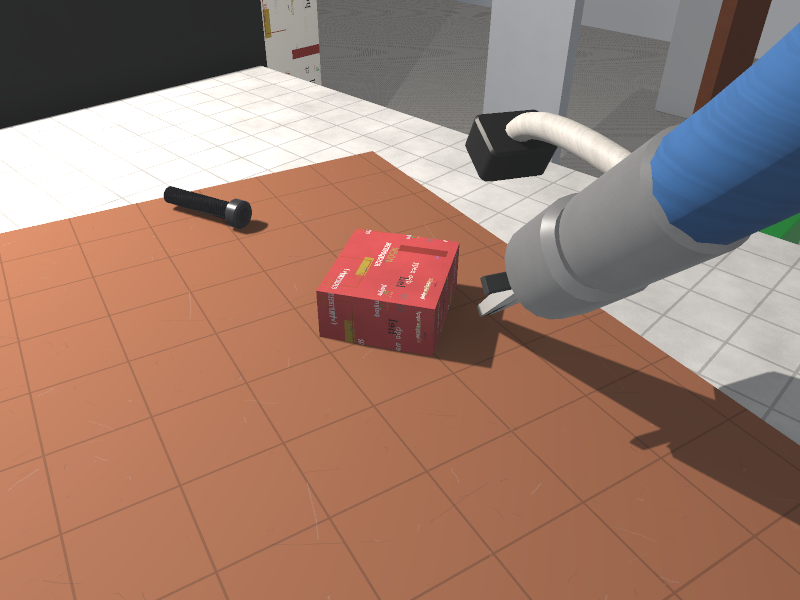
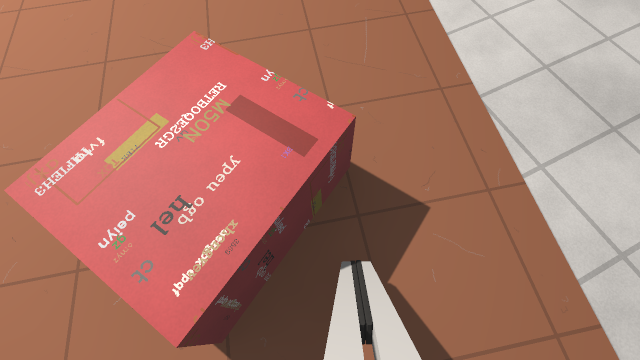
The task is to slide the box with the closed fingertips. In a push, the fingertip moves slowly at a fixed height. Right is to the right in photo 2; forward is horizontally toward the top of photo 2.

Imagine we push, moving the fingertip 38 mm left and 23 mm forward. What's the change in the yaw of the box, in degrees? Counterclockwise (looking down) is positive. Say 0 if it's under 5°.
0
